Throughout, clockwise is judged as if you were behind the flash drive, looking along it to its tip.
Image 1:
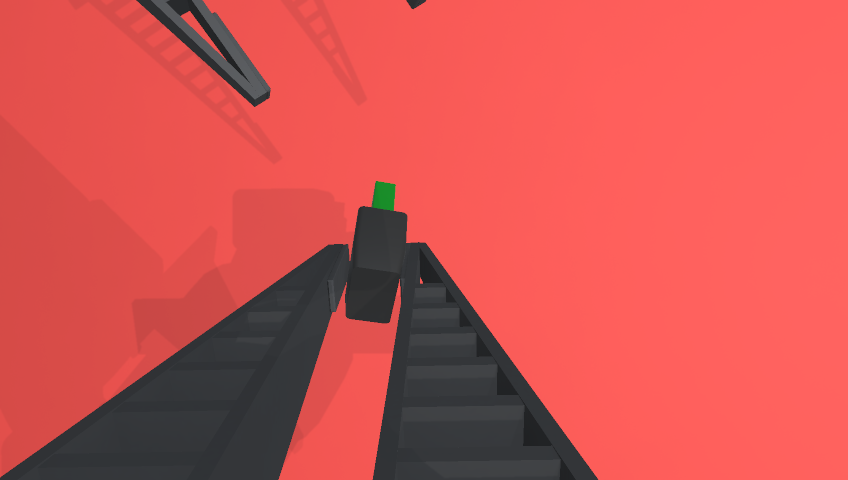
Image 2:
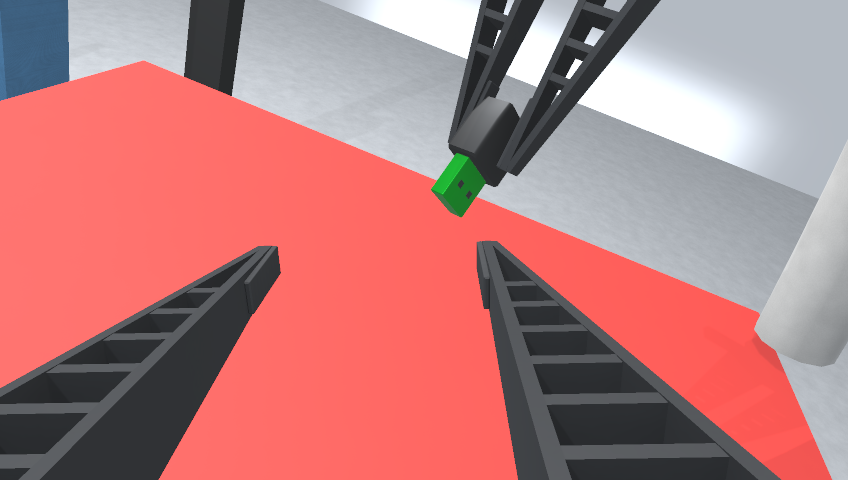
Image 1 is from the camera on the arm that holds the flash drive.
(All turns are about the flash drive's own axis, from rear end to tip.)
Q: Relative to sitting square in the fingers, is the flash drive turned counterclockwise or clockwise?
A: clockwise
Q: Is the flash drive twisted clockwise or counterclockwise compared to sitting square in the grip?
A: clockwise
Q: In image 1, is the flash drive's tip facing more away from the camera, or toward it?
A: away
